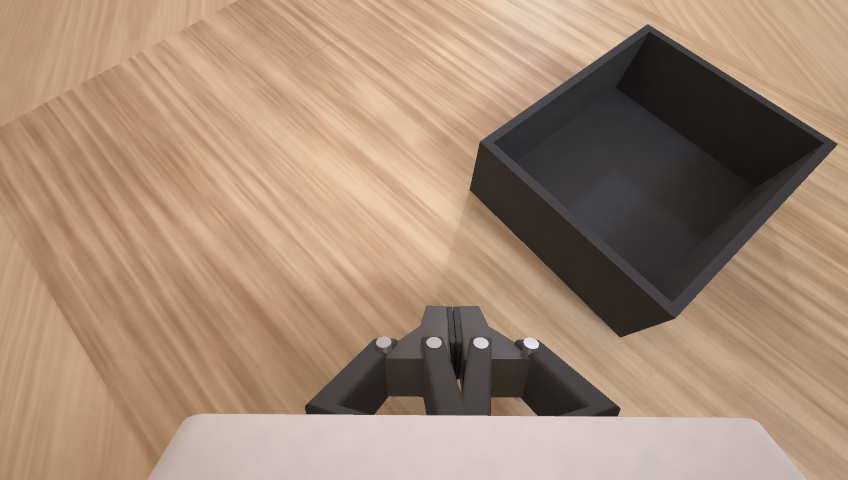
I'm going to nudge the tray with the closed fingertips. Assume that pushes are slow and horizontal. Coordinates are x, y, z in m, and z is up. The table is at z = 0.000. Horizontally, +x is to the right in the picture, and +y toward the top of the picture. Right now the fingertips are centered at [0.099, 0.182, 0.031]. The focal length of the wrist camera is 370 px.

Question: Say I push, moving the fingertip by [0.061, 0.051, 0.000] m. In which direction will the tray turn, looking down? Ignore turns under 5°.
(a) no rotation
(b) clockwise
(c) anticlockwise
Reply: a
